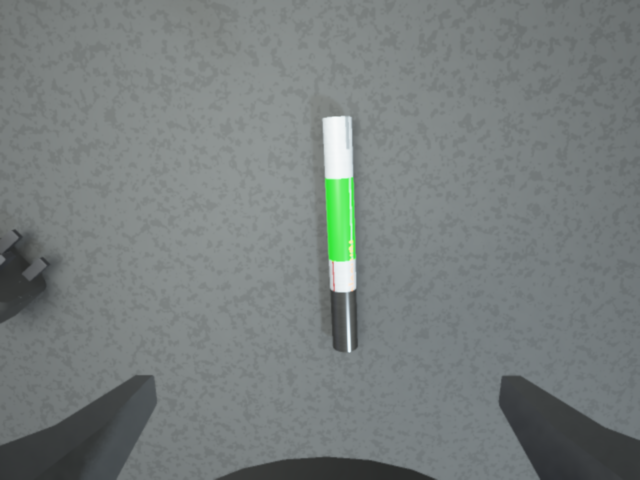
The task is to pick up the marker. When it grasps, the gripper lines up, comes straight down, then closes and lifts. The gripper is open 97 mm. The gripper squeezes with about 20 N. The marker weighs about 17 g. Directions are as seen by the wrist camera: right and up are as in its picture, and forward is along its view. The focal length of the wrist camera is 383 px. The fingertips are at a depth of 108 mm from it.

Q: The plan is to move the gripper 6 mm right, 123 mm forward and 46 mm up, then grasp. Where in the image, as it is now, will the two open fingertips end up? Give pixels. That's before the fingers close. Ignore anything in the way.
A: (252, 234) and (413, 233)

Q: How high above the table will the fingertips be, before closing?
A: 6 mm

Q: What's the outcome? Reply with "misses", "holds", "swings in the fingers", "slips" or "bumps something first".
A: holds
